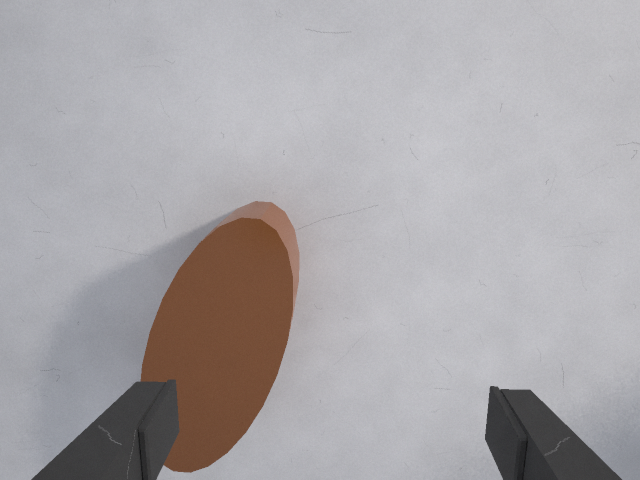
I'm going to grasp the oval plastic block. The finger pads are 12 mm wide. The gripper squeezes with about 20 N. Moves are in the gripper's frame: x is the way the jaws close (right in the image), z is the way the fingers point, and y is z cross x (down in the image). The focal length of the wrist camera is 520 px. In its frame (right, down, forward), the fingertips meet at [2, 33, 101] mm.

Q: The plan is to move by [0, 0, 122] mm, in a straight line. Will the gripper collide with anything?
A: Yes

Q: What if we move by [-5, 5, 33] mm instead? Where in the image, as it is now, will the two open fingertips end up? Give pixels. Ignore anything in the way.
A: [198, 351] and [430, 356]

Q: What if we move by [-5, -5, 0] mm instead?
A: [153, 380] and [464, 386]

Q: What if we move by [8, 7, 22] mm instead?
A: [239, 381] and [491, 387]
